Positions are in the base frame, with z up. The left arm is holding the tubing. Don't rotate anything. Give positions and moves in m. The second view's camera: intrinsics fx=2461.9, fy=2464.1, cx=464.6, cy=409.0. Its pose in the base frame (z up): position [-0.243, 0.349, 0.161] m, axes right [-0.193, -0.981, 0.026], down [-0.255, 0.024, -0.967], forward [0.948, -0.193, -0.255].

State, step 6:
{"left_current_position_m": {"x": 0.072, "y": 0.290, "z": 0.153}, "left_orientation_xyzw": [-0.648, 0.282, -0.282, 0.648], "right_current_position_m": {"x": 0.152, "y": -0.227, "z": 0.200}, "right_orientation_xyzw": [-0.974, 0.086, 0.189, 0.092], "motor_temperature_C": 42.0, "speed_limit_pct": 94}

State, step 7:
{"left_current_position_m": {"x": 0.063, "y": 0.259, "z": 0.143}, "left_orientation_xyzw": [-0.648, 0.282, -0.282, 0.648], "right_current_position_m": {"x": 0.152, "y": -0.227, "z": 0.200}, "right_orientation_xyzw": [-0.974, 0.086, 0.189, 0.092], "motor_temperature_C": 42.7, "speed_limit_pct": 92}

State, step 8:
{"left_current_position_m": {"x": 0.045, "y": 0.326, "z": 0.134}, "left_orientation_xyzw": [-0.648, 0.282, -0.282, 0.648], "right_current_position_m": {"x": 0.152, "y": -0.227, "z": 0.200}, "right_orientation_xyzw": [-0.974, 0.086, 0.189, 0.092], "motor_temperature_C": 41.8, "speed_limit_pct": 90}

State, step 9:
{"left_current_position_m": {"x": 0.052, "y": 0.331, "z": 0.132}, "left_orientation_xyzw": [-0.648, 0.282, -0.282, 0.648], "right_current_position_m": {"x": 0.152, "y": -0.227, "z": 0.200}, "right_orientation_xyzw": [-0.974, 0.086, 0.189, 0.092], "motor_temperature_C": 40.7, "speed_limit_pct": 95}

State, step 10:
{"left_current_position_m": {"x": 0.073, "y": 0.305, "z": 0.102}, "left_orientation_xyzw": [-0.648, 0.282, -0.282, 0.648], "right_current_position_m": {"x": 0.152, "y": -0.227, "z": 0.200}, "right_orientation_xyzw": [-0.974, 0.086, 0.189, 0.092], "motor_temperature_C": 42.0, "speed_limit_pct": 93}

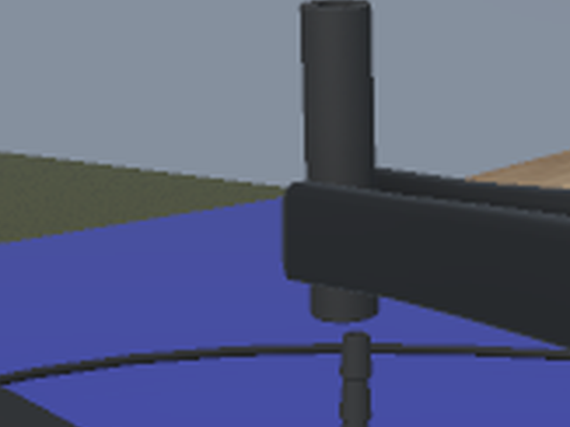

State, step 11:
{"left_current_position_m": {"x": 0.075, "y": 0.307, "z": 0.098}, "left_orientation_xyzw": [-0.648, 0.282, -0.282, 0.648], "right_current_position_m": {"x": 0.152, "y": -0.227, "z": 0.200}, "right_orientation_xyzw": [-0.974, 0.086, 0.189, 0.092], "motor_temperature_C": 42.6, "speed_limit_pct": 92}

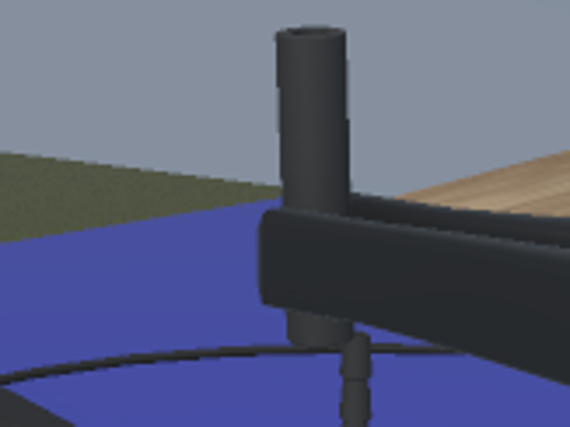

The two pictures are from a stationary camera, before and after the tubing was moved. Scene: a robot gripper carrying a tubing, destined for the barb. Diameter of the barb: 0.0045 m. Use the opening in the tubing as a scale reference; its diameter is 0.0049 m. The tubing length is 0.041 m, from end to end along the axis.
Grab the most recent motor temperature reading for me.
42.6 C
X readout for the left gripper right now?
0.075
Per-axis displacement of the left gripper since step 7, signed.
{"x": 0.012, "y": 0.048, "z": -0.045}
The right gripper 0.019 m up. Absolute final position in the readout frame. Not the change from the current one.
{"x": 0.152, "y": -0.227, "z": 0.219}
